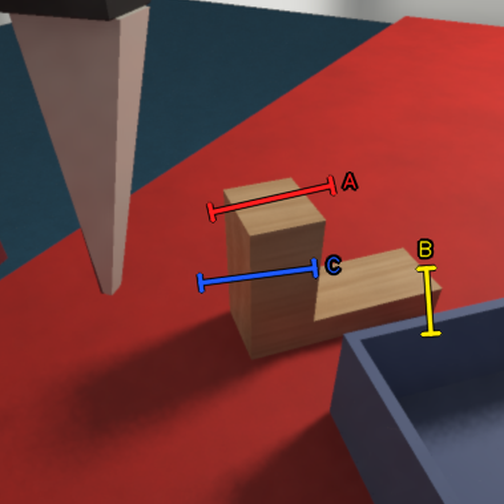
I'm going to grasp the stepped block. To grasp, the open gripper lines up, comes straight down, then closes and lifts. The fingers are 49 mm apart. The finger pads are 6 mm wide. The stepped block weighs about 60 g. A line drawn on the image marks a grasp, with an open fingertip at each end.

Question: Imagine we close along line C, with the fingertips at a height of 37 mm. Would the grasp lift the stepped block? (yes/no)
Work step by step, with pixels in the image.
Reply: Open fingertips: [200, 282] and [314, 268]
Way in: clear.
The fingers overlap it by 31 mm from their tips.
Width at the pads: 29 mm
Once gripped, the pads press on it about 5° from head-on.
Weight: about 60 g
Center of mass: [303, 280], 16 mm horizontally from the middle of where it's gripped
The pads can hold that.
Answer: yes
